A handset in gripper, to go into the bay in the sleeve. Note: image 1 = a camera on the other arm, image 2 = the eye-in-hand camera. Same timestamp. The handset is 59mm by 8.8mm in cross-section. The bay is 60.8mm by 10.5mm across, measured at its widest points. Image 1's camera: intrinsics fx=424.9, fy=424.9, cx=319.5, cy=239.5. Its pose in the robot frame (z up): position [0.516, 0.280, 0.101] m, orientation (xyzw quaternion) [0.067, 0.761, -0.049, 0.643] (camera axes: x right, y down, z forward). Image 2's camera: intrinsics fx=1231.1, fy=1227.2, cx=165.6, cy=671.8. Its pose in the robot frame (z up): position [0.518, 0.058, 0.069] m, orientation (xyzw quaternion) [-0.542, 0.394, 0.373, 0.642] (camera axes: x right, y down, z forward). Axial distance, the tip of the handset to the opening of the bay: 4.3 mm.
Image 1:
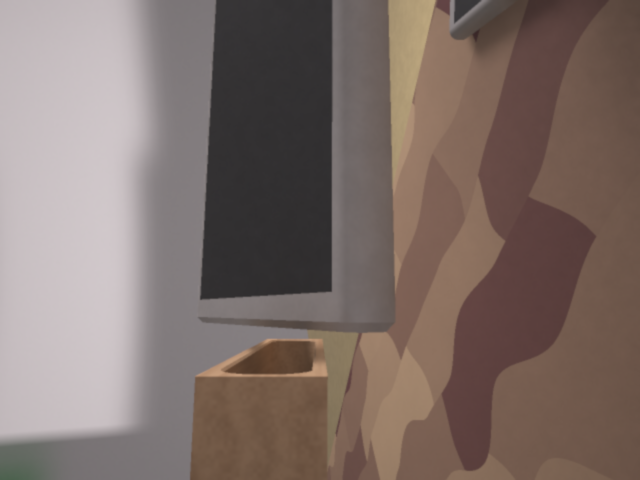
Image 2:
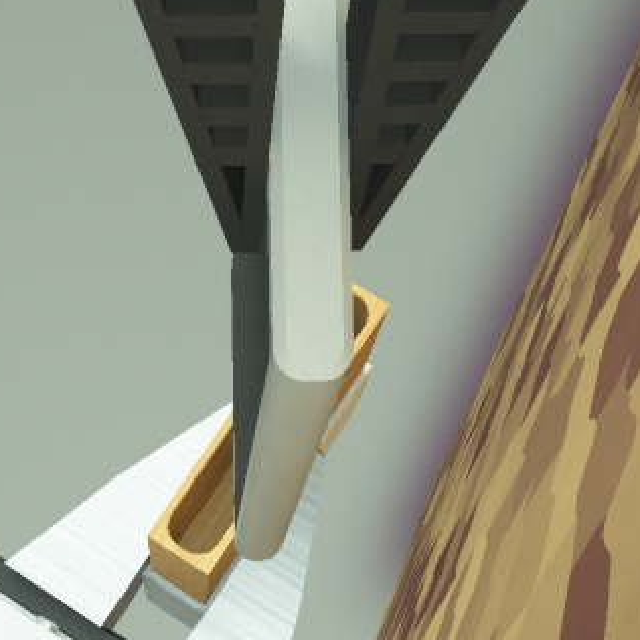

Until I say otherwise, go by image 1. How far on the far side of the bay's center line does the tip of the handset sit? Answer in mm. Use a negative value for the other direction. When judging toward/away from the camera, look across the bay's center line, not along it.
-1.0

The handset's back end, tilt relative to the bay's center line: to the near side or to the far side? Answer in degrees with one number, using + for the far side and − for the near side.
-0.1

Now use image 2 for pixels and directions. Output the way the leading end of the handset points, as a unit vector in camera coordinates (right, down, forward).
[0.01, 0.11, 0.99]

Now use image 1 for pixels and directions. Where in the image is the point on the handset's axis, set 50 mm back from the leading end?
(276, 68)

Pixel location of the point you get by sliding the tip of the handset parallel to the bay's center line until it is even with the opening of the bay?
(268, 350)

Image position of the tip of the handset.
(269, 325)

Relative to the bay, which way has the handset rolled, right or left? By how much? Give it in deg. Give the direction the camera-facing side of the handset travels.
Right, 34.0°

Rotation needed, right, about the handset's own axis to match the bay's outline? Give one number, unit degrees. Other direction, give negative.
-34.0

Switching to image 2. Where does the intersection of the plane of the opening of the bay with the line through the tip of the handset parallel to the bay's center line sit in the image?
(253, 416)

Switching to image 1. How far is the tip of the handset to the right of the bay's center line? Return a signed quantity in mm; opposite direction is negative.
-2.9

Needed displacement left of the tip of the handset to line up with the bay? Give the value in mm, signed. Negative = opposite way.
-2.9

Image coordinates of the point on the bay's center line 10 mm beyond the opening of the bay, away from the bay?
(286, 294)

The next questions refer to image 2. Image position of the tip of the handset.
(255, 409)

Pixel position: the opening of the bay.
(269, 419)

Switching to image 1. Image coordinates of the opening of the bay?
(285, 350)

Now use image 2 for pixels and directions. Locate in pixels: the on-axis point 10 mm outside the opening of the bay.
(273, 401)

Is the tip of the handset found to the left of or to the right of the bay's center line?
Left

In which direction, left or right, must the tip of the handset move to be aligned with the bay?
Right
